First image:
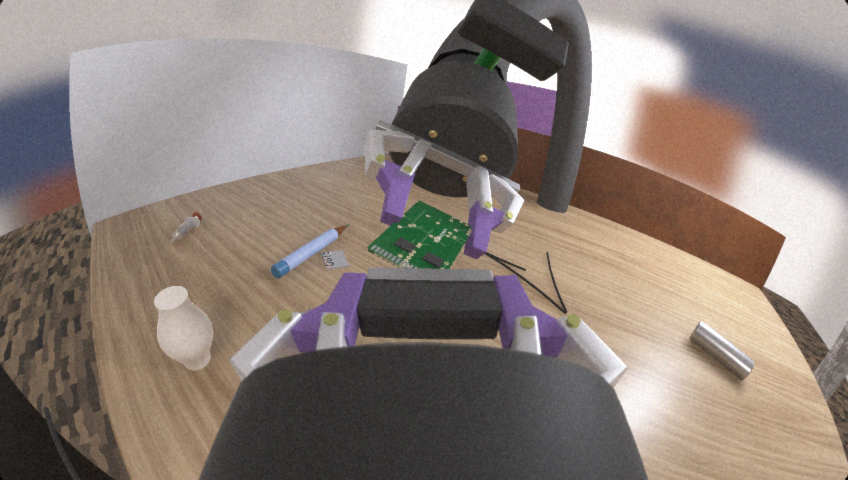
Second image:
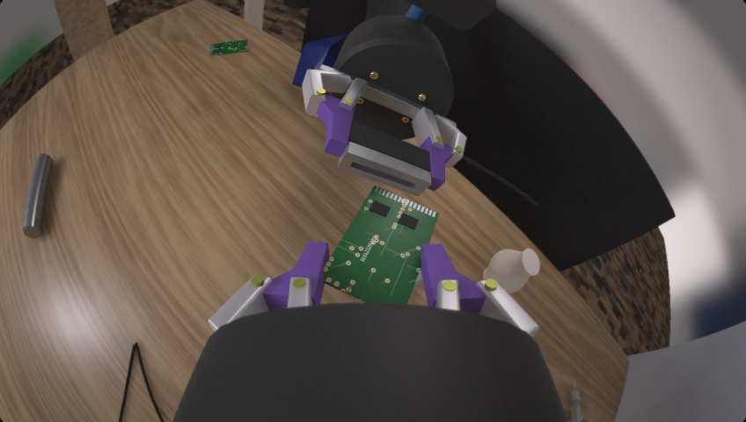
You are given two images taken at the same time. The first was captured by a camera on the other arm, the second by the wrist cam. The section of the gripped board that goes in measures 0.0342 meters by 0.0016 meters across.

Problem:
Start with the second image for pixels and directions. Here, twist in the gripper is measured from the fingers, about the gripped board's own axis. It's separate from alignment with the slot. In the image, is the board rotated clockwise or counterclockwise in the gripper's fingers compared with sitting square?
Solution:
clockwise

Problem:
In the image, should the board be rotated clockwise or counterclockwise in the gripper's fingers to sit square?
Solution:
counterclockwise

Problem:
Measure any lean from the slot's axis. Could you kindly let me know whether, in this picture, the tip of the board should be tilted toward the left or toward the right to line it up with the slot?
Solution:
The tip should be tilted toward the left.

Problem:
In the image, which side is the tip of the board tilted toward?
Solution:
Right

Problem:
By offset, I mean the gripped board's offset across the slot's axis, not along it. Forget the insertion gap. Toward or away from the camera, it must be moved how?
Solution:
Toward the camera

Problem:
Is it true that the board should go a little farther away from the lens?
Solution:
No

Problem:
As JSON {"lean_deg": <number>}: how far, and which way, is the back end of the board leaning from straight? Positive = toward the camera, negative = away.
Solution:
{"lean_deg": 11}

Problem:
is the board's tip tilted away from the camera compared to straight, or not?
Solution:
yes

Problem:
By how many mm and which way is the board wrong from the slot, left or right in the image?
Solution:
10.4 mm right

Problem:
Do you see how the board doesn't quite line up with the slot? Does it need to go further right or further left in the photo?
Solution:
It needs to go further left.

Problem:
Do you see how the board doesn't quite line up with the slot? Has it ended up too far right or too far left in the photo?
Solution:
It's ended up too far right.

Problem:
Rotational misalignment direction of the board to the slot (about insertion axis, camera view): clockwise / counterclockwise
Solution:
counterclockwise

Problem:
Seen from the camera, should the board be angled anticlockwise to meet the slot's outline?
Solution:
No
